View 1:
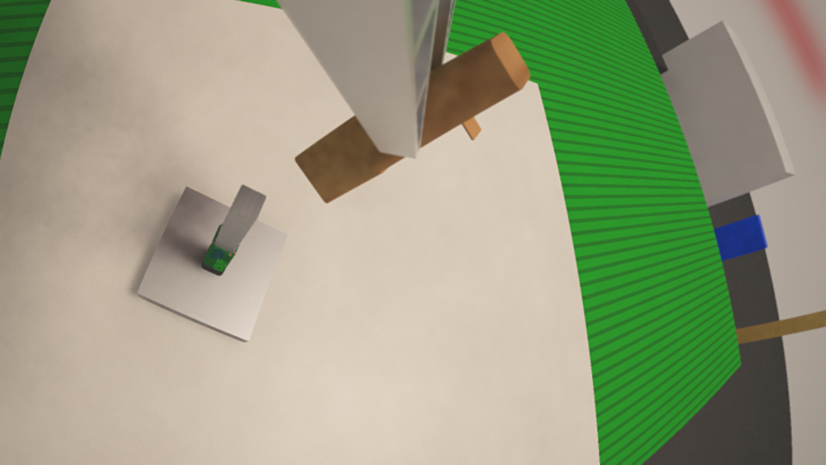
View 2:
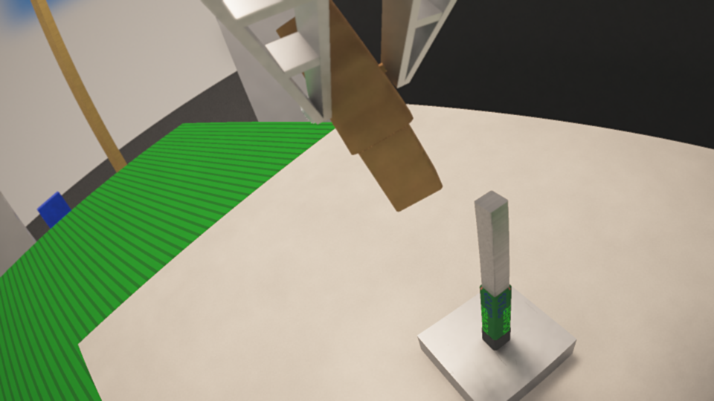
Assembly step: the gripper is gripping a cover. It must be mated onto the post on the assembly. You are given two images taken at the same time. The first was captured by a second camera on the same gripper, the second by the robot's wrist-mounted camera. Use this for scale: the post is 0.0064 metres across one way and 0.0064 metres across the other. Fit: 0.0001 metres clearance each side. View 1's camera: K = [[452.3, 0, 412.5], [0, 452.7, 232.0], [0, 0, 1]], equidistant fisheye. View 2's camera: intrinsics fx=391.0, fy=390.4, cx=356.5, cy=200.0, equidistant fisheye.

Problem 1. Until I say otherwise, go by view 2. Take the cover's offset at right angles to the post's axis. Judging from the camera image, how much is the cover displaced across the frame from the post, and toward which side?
17.7 mm toward the left
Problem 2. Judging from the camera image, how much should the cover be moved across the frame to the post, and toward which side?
17.7 mm toward the right
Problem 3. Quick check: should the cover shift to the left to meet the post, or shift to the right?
It should shift to the right.
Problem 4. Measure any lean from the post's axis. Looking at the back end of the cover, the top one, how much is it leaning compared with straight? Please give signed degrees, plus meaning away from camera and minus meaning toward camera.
+7°
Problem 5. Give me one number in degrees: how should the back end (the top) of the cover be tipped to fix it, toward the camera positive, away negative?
+7°
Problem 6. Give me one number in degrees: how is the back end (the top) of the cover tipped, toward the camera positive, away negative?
-7°
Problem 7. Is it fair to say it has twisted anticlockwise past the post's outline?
No
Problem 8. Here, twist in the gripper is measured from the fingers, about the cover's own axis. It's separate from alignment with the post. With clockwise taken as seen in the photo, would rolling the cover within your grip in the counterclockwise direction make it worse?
No
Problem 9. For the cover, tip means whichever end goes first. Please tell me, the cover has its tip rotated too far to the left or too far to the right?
Too far to the right.
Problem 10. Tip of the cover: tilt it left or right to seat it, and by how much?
Left by 18°
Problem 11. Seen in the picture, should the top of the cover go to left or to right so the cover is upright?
right
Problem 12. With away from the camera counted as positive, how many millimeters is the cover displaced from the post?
2.8 mm
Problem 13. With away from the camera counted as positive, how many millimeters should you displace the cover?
-2.8 mm
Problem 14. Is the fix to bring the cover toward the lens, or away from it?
Toward the lens, 2.8 mm.
